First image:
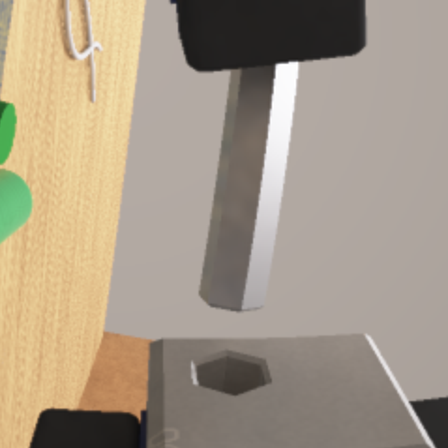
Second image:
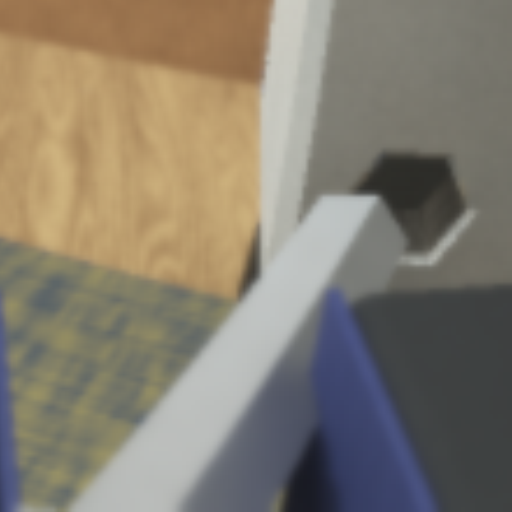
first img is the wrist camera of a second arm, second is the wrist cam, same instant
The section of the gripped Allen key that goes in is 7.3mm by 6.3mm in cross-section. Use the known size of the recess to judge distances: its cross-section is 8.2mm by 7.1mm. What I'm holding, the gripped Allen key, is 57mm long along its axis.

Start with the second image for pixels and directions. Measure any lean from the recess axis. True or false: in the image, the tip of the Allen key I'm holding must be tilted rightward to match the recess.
False
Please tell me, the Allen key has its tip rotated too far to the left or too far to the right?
Too far to the right.
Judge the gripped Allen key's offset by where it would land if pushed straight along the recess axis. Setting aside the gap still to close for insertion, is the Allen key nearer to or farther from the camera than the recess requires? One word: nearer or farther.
nearer
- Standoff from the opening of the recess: 6.1 mm
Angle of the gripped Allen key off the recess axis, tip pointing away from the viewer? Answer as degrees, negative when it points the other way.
10
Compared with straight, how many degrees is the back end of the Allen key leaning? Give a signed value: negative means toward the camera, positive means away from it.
-10°
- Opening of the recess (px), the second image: (408, 208)
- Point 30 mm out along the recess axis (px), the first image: (250, 90)
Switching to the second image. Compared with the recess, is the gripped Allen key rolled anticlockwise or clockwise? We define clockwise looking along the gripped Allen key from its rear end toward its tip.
Anticlockwise
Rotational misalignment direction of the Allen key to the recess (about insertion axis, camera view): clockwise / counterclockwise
counterclockwise
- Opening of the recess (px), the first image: (230, 371)
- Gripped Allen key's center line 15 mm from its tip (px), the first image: (251, 167)
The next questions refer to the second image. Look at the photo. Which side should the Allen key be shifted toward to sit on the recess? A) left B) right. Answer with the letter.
B
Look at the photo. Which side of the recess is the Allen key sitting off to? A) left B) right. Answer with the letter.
A
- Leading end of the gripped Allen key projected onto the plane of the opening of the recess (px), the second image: (347, 205)
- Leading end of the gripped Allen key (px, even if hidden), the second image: (351, 240)
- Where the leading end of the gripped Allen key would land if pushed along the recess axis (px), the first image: (226, 352)
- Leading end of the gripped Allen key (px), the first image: (230, 304)
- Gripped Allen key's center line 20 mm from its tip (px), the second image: (292, 336)
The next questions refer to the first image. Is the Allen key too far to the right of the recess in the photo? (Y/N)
N
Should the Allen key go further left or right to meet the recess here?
right
